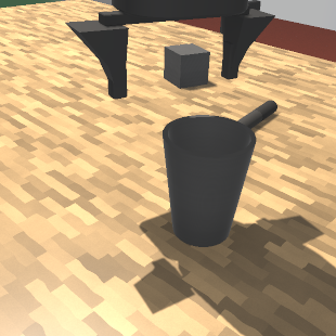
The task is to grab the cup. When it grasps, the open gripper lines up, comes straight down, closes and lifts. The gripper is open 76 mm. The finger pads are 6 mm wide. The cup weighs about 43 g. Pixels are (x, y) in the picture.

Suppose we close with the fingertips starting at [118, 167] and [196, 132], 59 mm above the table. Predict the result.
It slips out as the fingers close.
